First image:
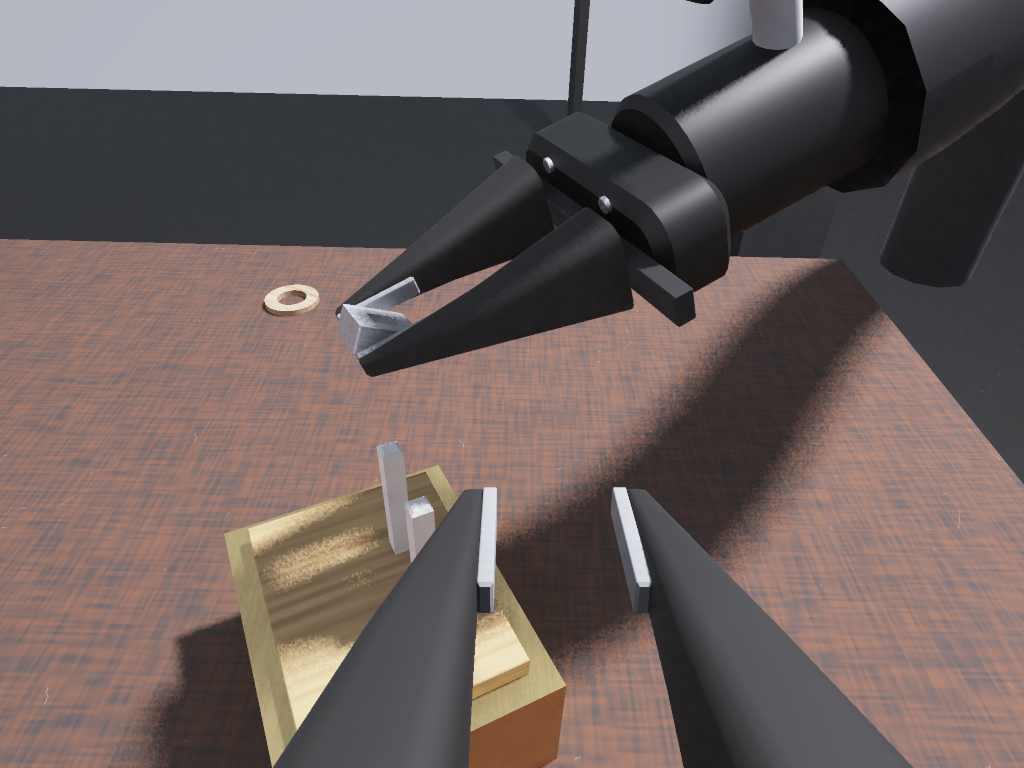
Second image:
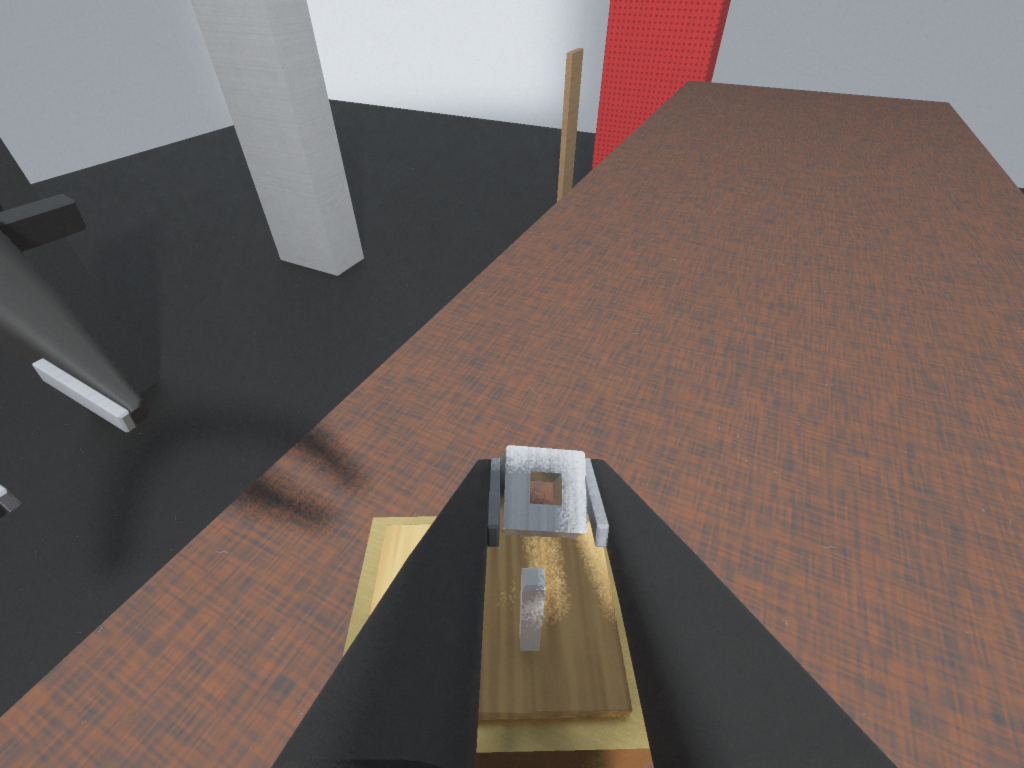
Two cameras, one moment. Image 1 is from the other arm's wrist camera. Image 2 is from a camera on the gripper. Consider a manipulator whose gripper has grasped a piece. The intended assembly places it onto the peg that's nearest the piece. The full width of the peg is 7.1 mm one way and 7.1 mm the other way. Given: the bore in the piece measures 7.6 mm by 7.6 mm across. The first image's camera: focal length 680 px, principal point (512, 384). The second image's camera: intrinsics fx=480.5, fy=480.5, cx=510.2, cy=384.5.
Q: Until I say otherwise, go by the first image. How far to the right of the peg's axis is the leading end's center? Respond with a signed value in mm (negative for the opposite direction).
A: -1

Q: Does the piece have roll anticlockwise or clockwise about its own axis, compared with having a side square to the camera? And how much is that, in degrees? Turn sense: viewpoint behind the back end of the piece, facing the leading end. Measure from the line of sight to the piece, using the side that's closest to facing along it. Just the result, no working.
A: anticlockwise, 22 degrees

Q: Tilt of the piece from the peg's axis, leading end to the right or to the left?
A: left

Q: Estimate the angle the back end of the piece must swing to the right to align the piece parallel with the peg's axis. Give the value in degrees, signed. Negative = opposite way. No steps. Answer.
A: -20

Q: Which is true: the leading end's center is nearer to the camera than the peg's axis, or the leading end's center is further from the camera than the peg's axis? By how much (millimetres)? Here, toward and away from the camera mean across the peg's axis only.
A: 0 mm

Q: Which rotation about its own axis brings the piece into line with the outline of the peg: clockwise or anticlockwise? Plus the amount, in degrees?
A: anticlockwise, 1 degree

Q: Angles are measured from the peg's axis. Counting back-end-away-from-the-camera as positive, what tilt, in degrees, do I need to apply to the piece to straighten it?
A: -15 degrees

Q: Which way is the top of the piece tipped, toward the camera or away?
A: away
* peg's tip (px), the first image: (389, 447)
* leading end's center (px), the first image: (375, 346)
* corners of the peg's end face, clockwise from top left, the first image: (380, 445), (394, 441), (398, 449), (384, 454)
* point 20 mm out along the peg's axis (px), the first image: (383, 401)
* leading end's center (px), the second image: (538, 496)
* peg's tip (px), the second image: (533, 577)
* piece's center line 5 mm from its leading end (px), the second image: (542, 491)
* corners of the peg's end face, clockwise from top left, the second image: (525, 569), (540, 569), (542, 584), (525, 585)
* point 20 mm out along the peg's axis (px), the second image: (535, 543)
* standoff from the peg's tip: 41 mm
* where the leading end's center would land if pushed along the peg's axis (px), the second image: (533, 575)
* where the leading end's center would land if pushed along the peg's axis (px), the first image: (388, 448)

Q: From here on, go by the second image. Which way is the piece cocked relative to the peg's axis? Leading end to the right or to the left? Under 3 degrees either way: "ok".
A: left

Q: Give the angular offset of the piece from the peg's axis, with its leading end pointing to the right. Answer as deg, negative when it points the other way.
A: -11

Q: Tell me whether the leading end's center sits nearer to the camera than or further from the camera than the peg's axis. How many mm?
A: further, 1 mm

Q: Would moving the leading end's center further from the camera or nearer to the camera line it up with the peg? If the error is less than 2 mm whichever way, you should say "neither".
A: neither
